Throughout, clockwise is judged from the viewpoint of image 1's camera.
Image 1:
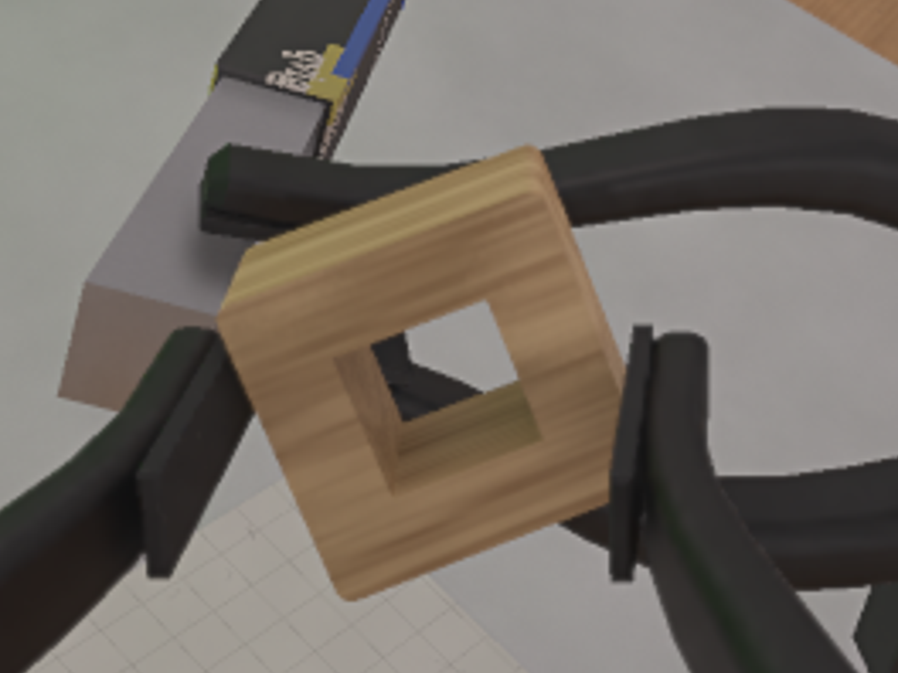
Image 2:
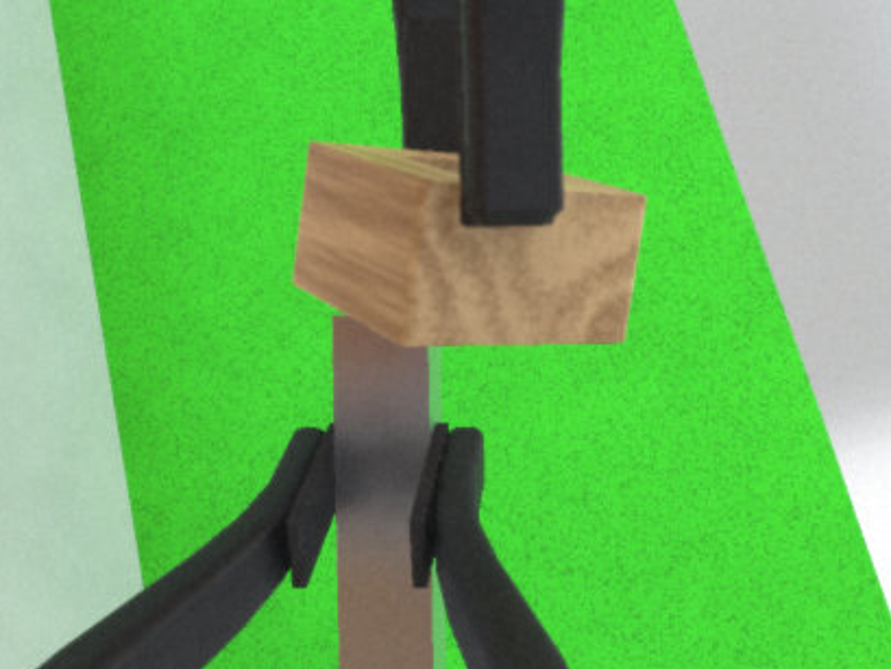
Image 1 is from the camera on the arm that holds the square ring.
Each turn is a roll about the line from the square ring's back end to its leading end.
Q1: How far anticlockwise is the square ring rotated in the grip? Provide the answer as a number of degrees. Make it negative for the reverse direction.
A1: 20.1
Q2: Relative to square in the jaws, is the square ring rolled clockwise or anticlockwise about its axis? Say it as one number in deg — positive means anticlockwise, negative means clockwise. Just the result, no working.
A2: 20.1
